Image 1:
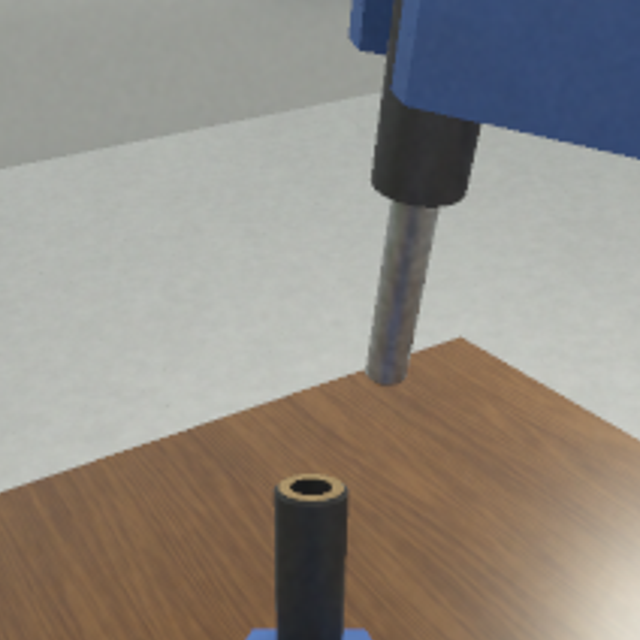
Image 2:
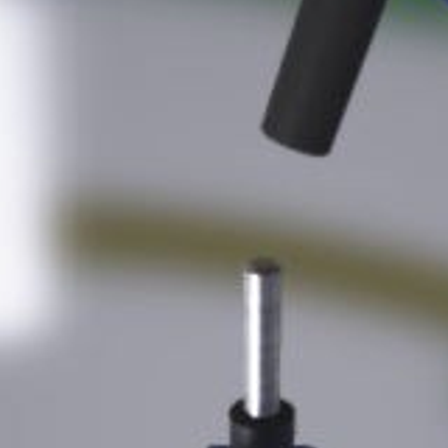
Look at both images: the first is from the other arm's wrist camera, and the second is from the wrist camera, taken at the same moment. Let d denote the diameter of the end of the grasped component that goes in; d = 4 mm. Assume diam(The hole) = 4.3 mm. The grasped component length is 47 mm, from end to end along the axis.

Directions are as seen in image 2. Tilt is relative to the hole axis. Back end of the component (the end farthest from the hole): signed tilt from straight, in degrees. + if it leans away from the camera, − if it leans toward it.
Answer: 3°

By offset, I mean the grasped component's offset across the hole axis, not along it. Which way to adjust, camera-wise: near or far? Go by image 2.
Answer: Far.

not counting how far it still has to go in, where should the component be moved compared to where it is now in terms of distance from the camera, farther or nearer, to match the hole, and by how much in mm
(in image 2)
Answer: farther, 7.1 mm

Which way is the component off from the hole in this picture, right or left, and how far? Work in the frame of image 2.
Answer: Right, 1.0 mm

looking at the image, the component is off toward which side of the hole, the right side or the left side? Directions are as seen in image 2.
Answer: the right side

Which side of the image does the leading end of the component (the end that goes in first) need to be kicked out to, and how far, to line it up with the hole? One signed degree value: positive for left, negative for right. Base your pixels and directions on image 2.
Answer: -18°

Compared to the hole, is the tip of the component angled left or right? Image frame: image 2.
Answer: Left.

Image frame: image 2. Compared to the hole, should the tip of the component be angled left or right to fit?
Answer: Right.
